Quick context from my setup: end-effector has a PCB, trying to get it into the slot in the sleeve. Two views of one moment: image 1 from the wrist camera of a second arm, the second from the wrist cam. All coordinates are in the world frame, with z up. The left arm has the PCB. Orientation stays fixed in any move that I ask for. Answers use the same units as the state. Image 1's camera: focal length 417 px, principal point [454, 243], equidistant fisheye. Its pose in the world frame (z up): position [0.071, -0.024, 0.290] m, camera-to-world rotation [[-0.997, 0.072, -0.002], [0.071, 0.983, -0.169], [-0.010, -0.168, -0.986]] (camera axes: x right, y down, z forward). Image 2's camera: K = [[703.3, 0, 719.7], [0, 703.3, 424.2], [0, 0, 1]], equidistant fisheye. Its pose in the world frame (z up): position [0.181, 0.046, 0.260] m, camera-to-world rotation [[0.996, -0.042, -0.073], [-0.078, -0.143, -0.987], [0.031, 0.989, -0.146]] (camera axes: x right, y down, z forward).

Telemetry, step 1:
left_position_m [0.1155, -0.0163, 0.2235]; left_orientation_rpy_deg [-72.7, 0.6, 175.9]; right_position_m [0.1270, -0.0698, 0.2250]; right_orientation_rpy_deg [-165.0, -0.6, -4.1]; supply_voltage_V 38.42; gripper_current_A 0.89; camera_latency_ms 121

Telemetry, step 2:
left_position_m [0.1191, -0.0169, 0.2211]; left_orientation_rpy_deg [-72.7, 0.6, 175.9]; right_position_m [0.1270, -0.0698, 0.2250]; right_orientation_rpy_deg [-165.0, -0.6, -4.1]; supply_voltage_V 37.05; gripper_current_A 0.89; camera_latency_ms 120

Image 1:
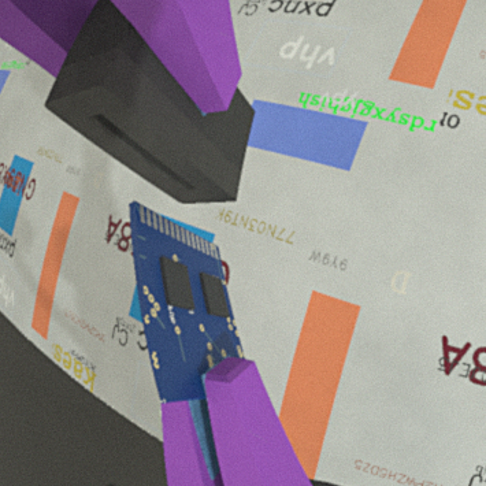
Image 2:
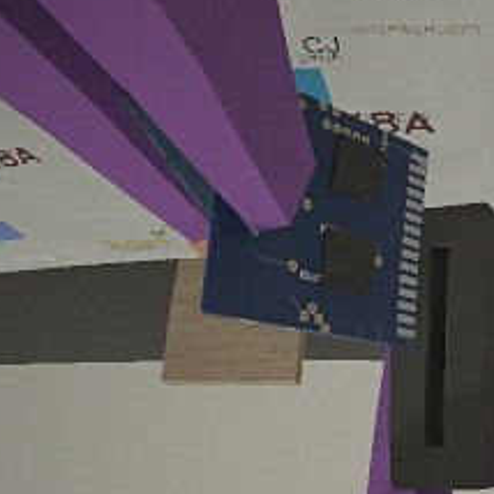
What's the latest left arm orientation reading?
[-72.7, 0.6, 175.9]
